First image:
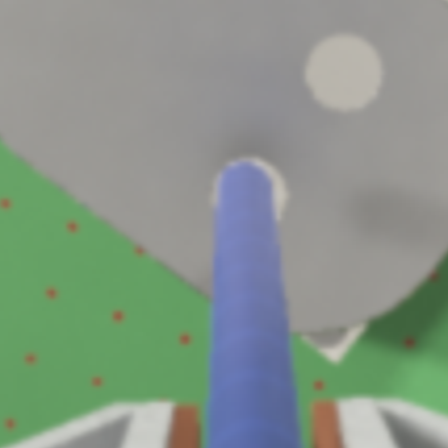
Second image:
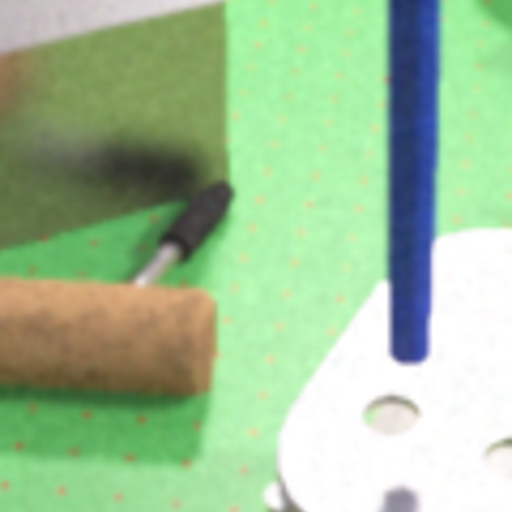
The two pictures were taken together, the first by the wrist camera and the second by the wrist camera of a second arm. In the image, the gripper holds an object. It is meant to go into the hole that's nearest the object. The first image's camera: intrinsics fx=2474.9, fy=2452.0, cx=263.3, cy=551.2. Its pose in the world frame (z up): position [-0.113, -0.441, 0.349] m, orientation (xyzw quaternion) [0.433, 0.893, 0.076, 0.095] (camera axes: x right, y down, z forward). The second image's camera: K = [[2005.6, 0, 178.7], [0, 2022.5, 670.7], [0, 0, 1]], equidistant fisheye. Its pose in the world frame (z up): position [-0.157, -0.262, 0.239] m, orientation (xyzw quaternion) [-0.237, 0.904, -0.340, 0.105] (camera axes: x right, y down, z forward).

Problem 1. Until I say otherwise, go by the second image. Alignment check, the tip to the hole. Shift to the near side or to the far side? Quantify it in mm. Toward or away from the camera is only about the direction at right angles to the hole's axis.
0.6 mm to the near side

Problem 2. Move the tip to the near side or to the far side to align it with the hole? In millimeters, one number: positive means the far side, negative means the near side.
-0.6

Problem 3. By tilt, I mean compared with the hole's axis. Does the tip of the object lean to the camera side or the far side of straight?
It leans to the far side, by 2°.

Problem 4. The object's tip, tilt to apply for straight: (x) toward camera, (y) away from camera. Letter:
x
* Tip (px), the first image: (245, 189)
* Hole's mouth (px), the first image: (248, 196)
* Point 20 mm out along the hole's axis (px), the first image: (243, 221)
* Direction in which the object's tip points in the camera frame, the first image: [-0.01, -0.28, 0.96]
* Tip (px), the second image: (409, 351)
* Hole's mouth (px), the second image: (391, 415)
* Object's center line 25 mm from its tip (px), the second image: (411, 211)
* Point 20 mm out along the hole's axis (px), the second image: (391, 308)
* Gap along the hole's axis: 11.6 mm
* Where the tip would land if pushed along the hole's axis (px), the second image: (408, 412)
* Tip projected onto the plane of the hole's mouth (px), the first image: (248, 175)
